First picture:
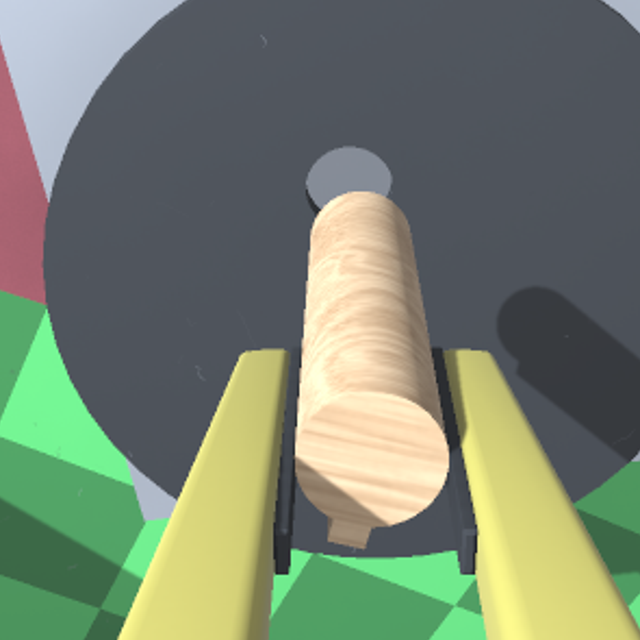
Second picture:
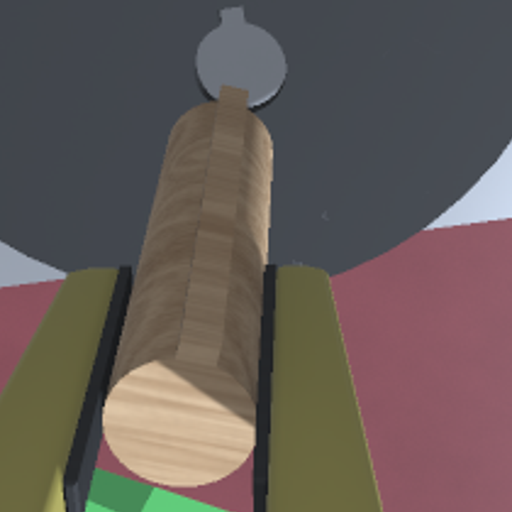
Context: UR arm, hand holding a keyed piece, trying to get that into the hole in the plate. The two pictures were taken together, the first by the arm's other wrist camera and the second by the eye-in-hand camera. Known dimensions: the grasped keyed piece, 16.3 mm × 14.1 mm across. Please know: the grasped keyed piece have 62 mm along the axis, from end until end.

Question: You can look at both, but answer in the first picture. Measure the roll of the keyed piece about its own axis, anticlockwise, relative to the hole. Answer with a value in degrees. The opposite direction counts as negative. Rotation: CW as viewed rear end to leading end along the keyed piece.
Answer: -23
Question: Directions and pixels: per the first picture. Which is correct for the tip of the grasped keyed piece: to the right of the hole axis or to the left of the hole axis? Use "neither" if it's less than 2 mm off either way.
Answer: neither
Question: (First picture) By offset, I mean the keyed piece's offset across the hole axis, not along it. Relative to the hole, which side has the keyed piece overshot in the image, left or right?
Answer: Right
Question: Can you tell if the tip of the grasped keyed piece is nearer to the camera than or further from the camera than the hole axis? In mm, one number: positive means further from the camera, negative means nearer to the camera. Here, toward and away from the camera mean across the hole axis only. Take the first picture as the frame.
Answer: -5
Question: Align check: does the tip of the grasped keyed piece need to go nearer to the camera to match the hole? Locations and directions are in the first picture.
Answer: No
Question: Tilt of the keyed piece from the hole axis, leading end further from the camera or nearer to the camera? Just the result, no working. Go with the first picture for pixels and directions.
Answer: Further
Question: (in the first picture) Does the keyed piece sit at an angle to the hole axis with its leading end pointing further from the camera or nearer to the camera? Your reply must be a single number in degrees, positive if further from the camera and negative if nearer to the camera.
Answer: 7
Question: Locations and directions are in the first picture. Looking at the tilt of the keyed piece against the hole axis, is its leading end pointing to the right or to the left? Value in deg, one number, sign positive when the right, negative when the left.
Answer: 1
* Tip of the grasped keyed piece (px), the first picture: (360, 240)
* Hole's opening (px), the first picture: (349, 188)
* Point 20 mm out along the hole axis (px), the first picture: (352, 242)
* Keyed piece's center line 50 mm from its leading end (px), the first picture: (368, 400)
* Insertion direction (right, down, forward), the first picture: [-0.02, -0.54, 0.84]
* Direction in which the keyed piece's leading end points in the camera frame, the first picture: [0.00, -0.44, 0.90]
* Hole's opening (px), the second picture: (239, 69)
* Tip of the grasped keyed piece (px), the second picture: (220, 150)
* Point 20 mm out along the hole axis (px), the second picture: (230, 100)
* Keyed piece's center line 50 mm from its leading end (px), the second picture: (191, 351)
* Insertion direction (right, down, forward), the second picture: [-0.01, -0.35, 0.94]
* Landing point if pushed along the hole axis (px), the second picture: (235, 98)
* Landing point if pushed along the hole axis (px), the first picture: (355, 162)
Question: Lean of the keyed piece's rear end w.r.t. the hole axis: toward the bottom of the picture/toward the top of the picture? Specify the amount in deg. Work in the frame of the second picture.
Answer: Down, 7°
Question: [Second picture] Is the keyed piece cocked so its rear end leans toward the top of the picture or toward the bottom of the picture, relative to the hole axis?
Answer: Down
